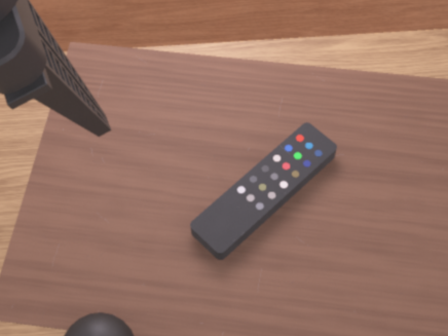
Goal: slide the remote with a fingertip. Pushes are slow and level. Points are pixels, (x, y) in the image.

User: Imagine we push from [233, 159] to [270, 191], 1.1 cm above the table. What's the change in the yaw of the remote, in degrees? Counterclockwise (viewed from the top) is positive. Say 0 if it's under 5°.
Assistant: 0
